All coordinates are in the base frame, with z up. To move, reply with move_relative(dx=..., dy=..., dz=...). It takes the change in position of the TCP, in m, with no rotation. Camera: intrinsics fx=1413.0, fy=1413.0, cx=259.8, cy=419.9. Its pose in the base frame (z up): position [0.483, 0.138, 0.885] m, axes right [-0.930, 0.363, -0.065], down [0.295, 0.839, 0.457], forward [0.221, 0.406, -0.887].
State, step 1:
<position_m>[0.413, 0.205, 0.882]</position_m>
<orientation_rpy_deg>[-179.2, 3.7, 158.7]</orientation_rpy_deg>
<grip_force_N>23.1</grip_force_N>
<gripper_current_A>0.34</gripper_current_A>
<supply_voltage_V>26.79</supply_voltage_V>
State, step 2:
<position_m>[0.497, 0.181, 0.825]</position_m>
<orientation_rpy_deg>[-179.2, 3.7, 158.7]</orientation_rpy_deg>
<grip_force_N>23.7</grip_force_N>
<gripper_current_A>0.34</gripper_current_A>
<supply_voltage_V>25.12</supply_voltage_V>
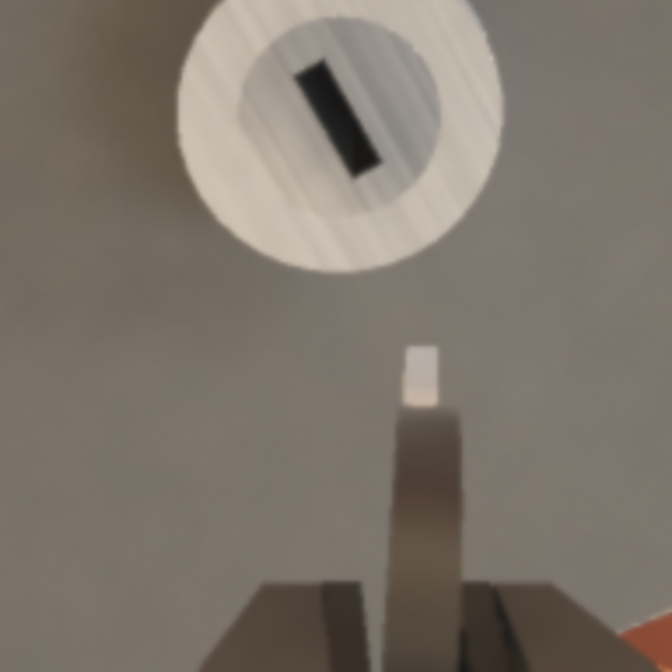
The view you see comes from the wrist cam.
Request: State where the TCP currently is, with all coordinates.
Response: [0.497, 0.181, 0.825]

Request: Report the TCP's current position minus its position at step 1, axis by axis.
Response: [0.084, -0.024, -0.057]
